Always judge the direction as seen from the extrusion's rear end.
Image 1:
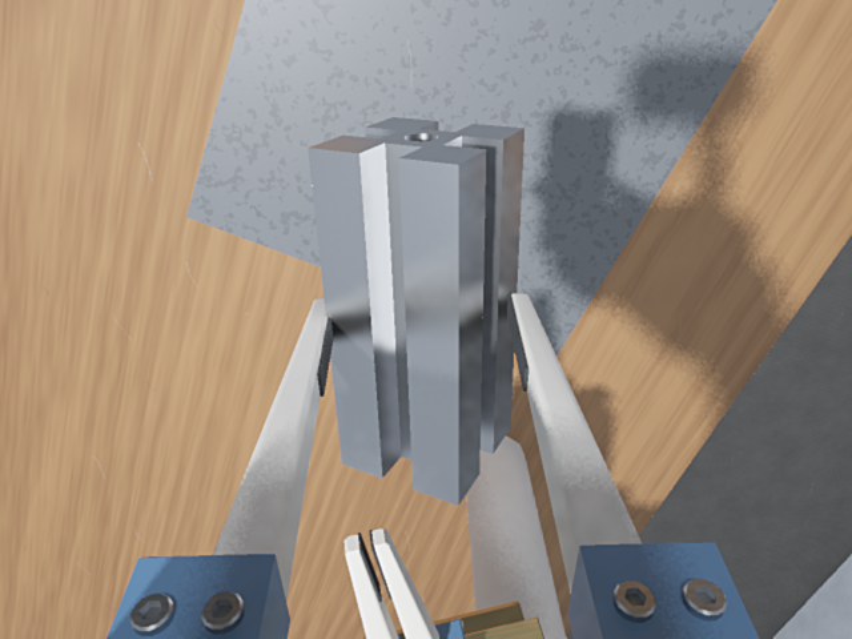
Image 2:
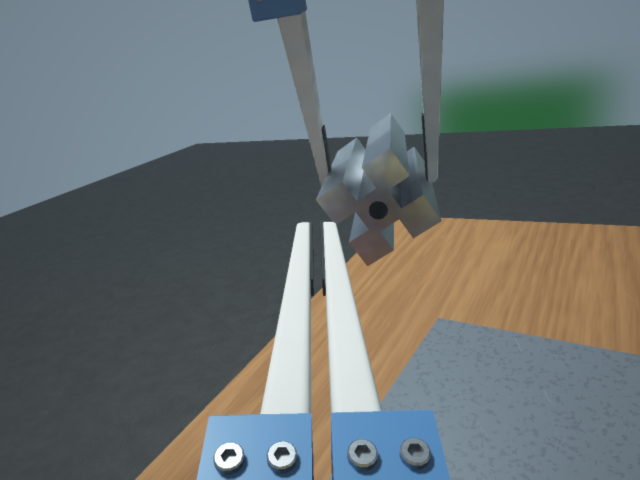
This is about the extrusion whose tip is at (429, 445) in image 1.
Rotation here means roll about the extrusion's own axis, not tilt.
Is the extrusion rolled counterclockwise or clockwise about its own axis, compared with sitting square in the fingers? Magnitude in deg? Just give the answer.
clockwise, 29°
